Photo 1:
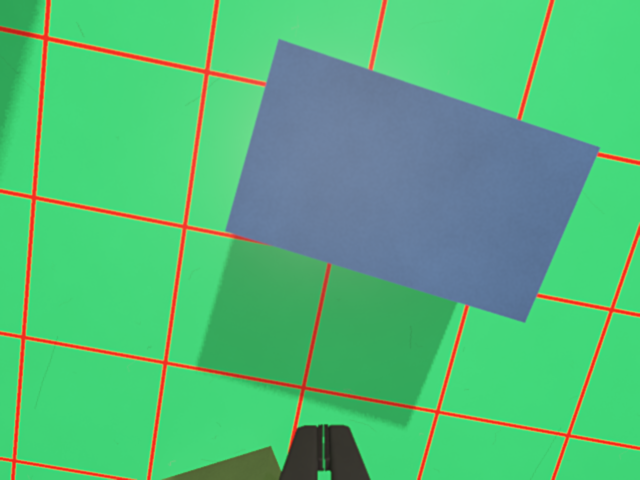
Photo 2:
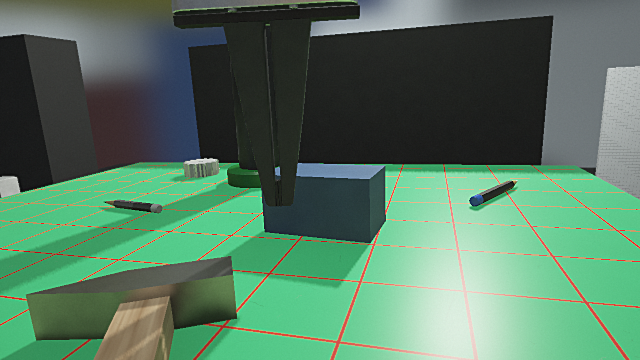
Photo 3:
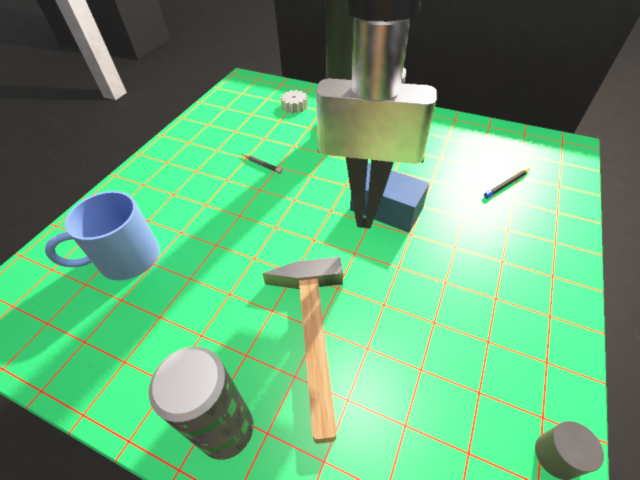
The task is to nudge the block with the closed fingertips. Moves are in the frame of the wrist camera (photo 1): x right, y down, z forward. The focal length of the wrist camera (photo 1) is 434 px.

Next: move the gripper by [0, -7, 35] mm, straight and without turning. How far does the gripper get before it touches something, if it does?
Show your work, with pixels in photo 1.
Path of the gripper's tip: [323, 429] to [322, 374]
Height above the table: 43 mm to 7 mm
Nothing is in the way.
Answer: All the way
